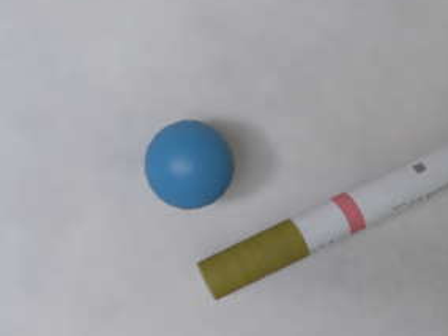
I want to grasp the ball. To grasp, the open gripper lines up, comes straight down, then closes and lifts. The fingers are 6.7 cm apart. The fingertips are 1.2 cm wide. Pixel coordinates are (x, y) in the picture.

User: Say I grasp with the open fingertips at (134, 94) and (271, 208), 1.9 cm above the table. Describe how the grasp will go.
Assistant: It's held firmly, and lifts cleanly.
